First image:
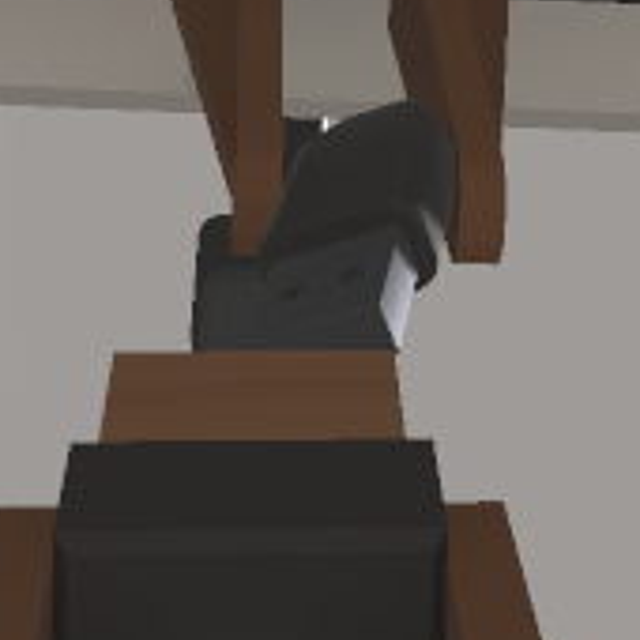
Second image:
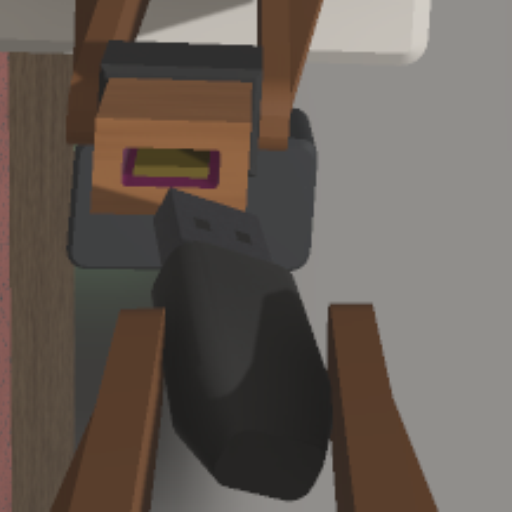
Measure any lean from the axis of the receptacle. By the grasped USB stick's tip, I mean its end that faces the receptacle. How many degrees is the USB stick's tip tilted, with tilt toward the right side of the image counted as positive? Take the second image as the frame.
-13°
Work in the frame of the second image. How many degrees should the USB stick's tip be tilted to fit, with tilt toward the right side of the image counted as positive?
13°
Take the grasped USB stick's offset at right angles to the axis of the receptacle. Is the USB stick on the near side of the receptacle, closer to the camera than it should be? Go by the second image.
Yes
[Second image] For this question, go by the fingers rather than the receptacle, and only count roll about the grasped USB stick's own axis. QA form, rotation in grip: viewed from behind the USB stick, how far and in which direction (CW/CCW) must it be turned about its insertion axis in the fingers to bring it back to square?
27° CCW
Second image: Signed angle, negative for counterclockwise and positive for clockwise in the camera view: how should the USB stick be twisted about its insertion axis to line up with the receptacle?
-24°
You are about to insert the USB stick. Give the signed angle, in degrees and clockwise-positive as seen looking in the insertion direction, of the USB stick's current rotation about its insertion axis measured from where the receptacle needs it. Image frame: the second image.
+24°
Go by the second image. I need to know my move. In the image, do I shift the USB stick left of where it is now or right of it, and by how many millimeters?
Left of it, 5 mm
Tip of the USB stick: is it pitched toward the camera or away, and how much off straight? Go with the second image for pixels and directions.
Toward, 5°
